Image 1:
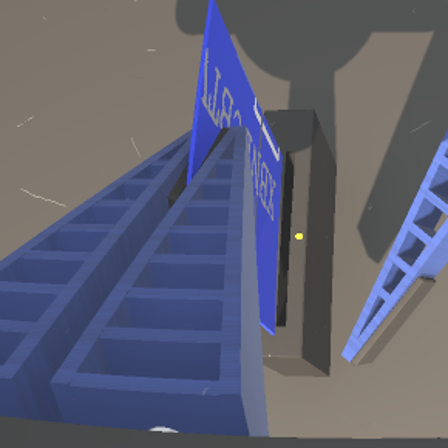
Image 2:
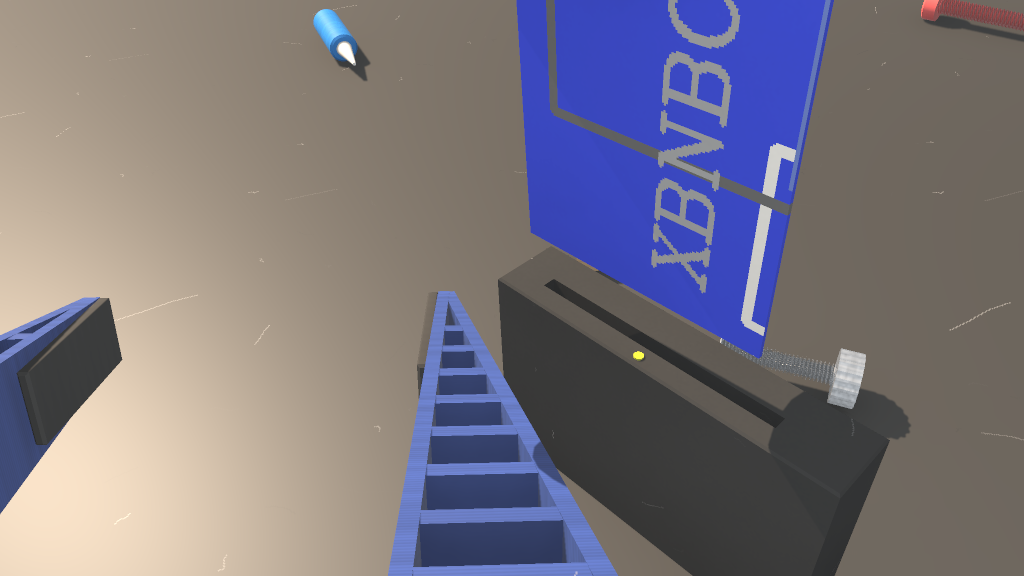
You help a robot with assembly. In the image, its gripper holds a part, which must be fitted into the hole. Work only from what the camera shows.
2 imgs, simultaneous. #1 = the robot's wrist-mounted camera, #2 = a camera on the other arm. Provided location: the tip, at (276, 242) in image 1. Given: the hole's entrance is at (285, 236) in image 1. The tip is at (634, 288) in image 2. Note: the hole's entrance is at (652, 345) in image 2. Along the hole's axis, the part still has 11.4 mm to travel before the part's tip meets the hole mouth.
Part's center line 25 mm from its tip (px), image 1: (259, 215)
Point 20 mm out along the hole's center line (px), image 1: (270, 216)
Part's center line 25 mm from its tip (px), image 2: (640, 177)
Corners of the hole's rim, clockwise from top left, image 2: (543, 285), (553, 278), (785, 418), (775, 428)
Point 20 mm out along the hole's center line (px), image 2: (661, 264)
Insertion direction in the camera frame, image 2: [0.04, 0.77, 0.64]
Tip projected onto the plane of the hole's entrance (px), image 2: (631, 333)
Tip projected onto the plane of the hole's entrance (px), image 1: (285, 253)
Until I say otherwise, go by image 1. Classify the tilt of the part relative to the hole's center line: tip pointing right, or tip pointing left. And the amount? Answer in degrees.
2 degrees left
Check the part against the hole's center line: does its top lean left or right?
Right
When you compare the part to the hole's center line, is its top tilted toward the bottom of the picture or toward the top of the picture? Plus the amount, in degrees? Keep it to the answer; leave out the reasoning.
0 degrees
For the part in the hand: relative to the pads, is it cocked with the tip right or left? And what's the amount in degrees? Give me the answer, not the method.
0 degrees
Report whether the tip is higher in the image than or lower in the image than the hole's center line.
Lower
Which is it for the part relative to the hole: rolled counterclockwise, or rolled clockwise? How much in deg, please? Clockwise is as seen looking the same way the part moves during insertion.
1 degree counterclockwise
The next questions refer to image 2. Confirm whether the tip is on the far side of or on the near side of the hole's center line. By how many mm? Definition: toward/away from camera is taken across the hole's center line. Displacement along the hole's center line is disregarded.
2.9 mm to the far side
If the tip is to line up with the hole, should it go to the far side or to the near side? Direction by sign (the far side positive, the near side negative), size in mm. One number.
-2.9
